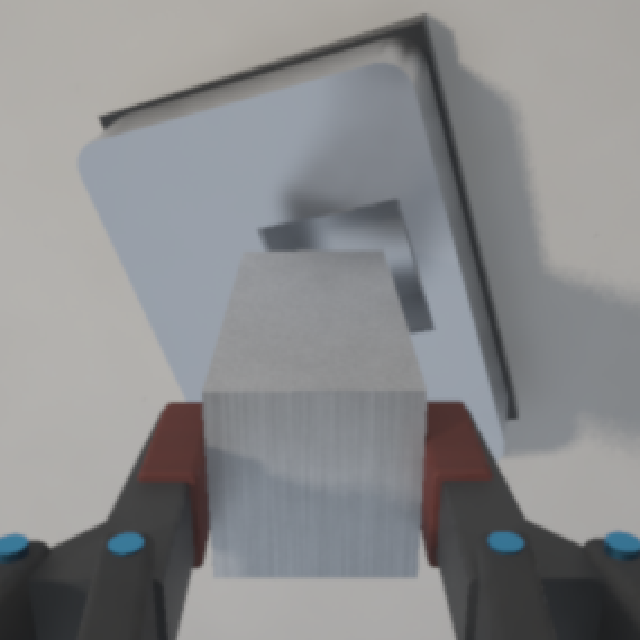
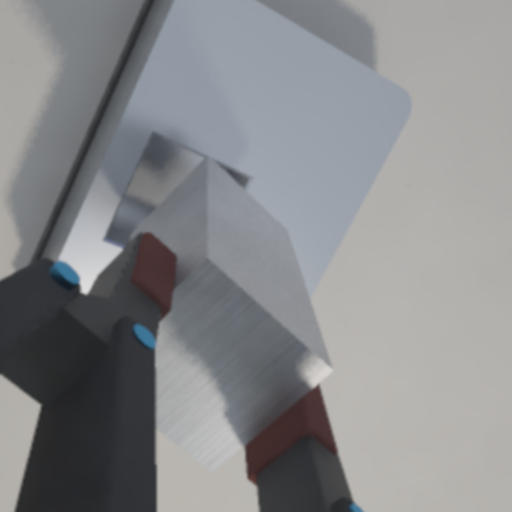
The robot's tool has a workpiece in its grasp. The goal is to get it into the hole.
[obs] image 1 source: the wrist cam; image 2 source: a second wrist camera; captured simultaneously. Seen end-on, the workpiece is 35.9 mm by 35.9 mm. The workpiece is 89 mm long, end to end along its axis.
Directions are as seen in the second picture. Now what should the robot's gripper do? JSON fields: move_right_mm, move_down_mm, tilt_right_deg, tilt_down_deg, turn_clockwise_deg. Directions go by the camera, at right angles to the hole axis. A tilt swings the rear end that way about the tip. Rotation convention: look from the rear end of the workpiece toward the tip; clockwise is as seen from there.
{"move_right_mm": -4.7, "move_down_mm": -2.7, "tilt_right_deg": 18, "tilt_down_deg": 0, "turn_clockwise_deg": -16}

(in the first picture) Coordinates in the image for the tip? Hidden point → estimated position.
(313, 317)

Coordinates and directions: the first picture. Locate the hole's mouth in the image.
(347, 279)

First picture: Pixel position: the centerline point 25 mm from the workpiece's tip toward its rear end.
(314, 351)

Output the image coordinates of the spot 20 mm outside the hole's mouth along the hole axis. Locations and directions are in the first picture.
(332, 316)

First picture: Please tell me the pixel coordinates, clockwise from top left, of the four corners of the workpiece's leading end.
(243, 251), (383, 250), (380, 379), (248, 380)

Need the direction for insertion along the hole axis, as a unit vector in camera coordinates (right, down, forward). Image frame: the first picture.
[0.23, -0.56, 0.80]

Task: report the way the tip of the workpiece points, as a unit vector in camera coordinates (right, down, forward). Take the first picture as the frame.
[0.01, -0.38, 0.92]

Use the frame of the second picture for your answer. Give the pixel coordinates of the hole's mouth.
(179, 208)

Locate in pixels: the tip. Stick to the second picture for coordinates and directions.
(209, 232)

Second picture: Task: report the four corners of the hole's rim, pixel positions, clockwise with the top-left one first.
(153, 134), (250, 179), (202, 275), (105, 239)

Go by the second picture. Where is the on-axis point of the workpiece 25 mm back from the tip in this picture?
(209, 259)

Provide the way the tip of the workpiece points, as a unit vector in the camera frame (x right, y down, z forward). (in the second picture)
[0.01, -0.38, 0.92]

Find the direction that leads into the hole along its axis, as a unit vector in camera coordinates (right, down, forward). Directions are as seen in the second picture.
[-0.30, -0.37, 0.88]

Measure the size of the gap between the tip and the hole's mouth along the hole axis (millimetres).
19

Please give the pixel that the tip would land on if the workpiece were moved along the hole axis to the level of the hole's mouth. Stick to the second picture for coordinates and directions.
(192, 214)

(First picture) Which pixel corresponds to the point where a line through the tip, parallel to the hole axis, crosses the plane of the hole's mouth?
(328, 282)
